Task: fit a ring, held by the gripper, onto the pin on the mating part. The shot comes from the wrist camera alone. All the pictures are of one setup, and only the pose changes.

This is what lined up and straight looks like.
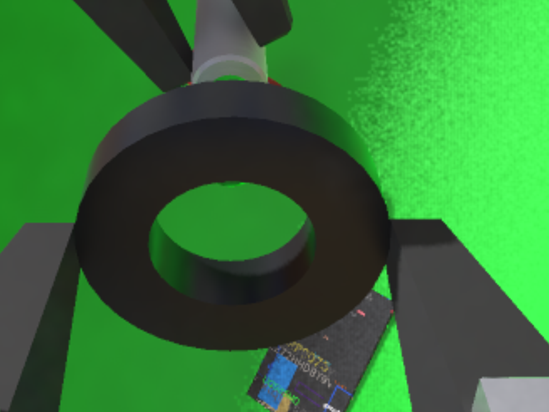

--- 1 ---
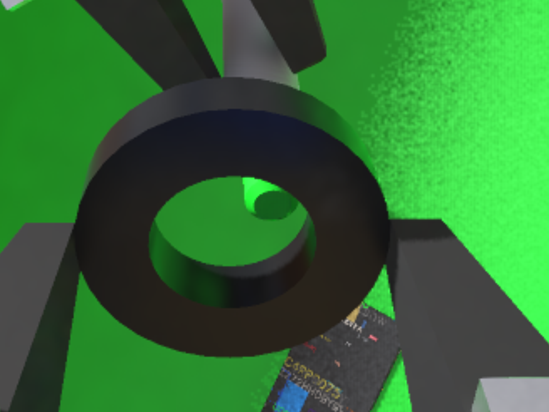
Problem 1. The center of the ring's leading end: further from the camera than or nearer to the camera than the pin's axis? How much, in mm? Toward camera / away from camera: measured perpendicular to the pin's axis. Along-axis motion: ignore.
nearer, 1.0 mm

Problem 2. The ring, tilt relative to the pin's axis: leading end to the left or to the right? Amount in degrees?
left, 1°

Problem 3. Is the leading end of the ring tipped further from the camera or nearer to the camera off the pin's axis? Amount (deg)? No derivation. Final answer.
further, 3°

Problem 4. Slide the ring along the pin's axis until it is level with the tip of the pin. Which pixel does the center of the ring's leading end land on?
[230, 201]

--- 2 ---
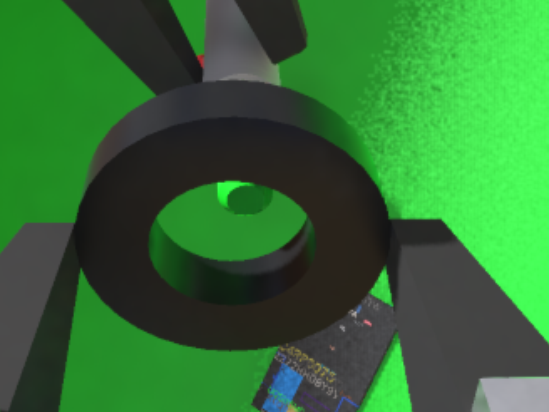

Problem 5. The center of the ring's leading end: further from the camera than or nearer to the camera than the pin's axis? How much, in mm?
further, 0.4 mm

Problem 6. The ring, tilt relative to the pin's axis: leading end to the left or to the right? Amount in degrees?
0°

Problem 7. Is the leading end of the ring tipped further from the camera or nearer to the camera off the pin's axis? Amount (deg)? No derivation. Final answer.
0°

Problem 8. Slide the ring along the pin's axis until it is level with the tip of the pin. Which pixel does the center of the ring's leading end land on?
[231, 203]

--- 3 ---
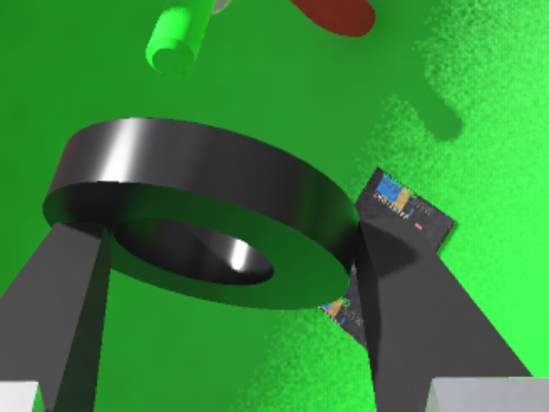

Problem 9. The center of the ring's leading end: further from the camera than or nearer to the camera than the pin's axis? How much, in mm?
further, 2.4 mm

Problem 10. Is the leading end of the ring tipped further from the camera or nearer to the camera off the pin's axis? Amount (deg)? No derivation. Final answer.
nearer, 19°

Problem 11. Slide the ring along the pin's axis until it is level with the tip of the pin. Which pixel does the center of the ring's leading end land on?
[233, 96]

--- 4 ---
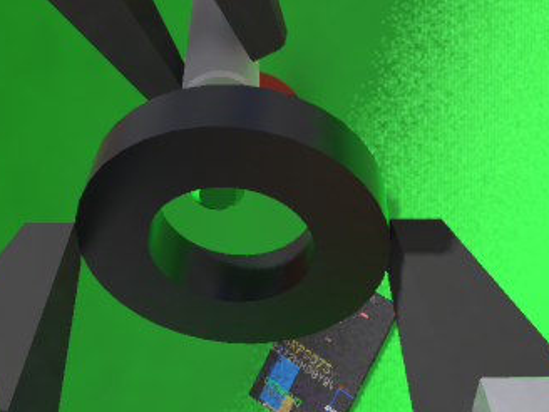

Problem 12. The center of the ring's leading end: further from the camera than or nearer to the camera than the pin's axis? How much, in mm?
nearer, 0.9 mm

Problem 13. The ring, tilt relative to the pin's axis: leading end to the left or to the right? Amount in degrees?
right, 5°

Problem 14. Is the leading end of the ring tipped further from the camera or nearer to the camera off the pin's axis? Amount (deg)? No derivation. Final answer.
nearer, 4°

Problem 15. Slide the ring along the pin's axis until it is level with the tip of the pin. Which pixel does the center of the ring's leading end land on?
[235, 190]

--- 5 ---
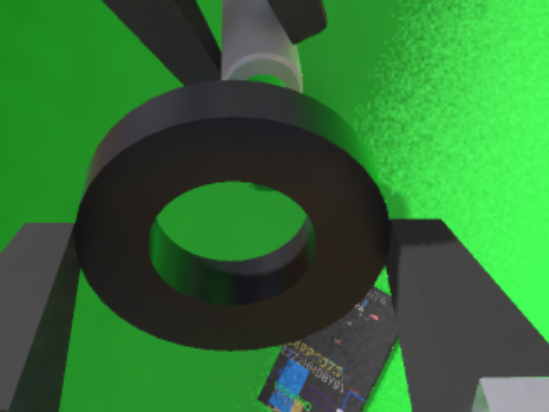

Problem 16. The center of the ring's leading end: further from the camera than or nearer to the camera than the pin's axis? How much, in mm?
further, 2.7 mm

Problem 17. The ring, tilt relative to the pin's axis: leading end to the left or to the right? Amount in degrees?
0°

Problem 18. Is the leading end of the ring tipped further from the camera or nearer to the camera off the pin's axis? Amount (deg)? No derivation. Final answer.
0°

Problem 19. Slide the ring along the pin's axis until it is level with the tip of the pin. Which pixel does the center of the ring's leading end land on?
[231, 196]

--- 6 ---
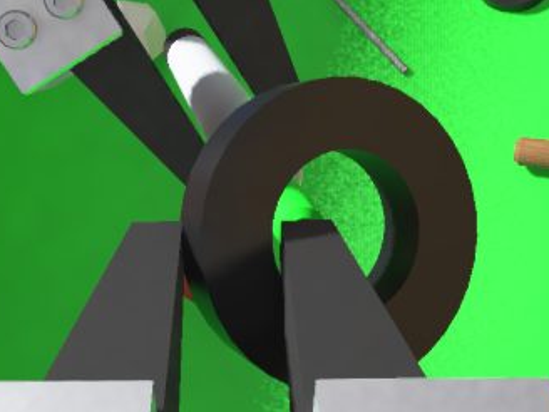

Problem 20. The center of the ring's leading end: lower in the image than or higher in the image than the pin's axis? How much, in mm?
higher, 4.0 mm

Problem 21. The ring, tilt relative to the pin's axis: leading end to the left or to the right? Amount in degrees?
left, 11°

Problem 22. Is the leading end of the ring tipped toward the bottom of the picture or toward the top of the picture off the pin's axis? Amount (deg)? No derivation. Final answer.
down, 18°

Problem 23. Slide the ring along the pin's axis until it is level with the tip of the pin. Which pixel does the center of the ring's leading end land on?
[302, 205]

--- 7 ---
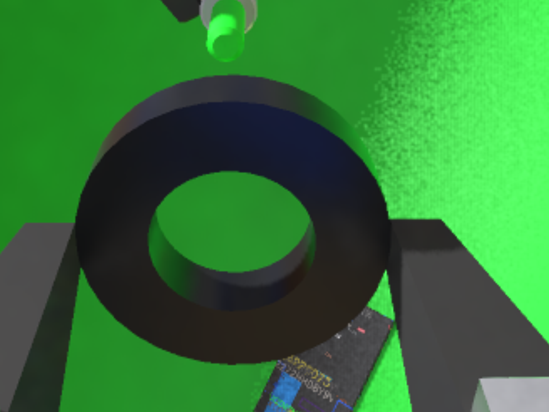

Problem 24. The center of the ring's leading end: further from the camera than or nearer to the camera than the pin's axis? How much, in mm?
further, 2.4 mm

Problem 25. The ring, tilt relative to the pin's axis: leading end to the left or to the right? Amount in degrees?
0°

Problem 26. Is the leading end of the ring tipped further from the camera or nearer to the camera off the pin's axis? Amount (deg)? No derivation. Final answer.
0°

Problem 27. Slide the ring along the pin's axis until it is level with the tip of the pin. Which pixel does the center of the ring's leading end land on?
[239, 60]
